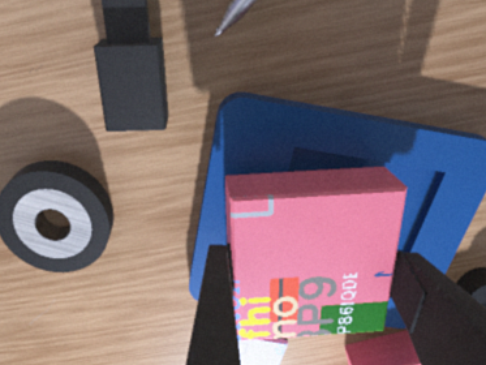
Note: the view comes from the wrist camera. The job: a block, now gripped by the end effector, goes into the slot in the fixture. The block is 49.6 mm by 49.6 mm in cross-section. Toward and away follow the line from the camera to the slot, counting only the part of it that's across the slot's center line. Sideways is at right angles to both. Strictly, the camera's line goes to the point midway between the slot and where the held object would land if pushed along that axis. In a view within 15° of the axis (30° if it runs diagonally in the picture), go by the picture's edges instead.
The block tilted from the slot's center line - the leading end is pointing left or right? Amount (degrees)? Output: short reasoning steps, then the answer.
Leading end at (300, 242)
20 mm back along its center line: (314, 271)
If it were straight, that would be at (311, 274)
The difference has a component of 3.7 px right
At about 3.36 px/mm, that's 3.7 / 3.36 = 1.1 mm
Its tail end leans asin(1.1 / 20) = 3° that way, so its leading end points left
Answer: Left, 3 degrees

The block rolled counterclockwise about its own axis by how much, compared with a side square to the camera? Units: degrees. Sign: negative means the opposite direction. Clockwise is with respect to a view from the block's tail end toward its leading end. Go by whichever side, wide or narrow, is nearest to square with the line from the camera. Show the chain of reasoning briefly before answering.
Across its leading end, its midline runs from (229, 246) to (371, 237)
Square to the camera, that would run from (236, 272) to (368, 210)
So it's rolled about 24° clockwise
Answer: -24

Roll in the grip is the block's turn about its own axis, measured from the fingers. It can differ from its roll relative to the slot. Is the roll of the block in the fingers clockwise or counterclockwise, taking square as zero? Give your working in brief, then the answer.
Across its leading end, its midline runs from (229, 246) to (371, 237)
Square in the fingers, that would run from (230, 240) to (370, 243)
So it's rolled about 5° counterclockwise
Answer: Counterclockwise

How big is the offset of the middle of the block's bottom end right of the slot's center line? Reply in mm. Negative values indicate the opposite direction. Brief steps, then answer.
Leading end at (300, 242), slot at (346, 230)
Gap along the axis ≈ 4.8 mm
Pushed straight in, it lands at (298, 235)
Its miss has a component of 46.3 px left
Scale that way ≈ 2.99 px/mm
Offset = 46.3 / 2.99 = 15.5 mm
Answer: -15.5

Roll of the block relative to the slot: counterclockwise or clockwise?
Counterclockwise

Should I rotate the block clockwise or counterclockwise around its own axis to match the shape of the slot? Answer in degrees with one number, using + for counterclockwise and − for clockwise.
-12

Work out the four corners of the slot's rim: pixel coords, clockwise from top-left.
(294, 146), (445, 172), (389, 299), (259, 281)

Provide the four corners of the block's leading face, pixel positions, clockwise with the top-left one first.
(227, 177), (380, 168), (363, 297), (231, 306)
